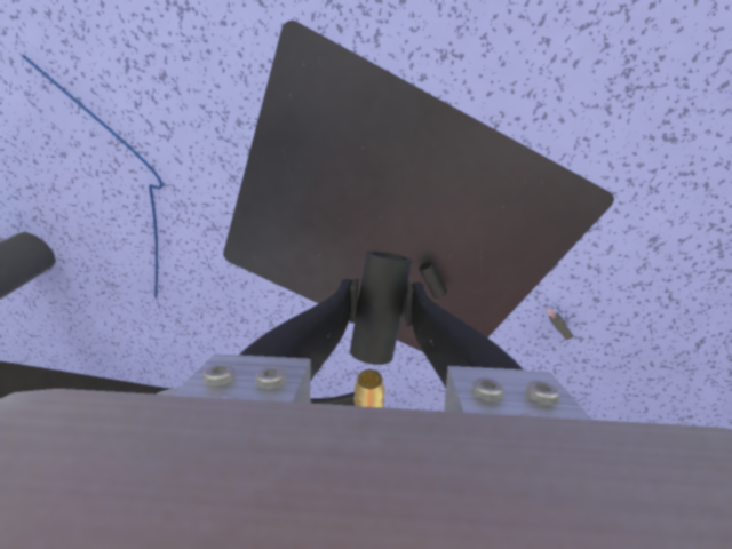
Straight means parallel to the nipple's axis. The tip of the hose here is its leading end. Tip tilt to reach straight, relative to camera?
23° away from the camera.
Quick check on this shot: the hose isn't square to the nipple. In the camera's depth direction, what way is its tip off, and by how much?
Toward the camera, 23°
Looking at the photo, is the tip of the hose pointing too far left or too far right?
It's pointing too far left.
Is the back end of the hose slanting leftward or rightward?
It slants rightward.
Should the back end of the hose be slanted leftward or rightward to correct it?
It should be slanted leftward.
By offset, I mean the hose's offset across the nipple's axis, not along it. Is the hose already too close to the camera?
No
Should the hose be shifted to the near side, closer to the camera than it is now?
Yes
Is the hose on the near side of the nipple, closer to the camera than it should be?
No
